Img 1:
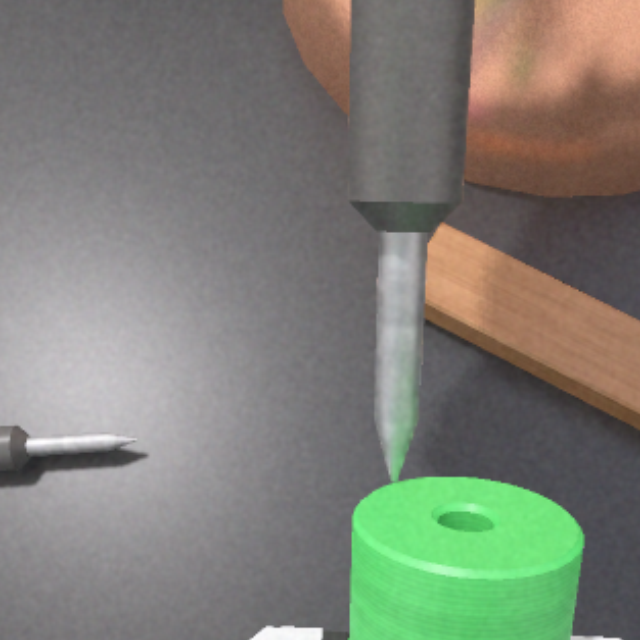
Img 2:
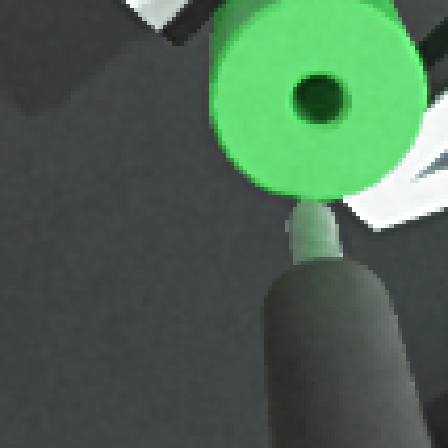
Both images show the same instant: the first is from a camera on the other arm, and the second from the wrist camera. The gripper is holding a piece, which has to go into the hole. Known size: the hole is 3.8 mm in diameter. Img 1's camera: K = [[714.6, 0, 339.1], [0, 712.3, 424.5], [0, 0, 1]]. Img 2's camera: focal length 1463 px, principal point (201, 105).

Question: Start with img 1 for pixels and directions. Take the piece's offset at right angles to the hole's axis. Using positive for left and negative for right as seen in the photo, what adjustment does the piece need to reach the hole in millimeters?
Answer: -5.3 mm
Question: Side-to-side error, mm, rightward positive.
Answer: -5.3 mm
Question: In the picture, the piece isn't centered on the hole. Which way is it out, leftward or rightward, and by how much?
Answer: Leftward, 5.3 mm
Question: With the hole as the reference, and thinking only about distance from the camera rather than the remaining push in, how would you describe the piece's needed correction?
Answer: Closer to the camera
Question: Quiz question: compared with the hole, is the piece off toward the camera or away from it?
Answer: Away from it
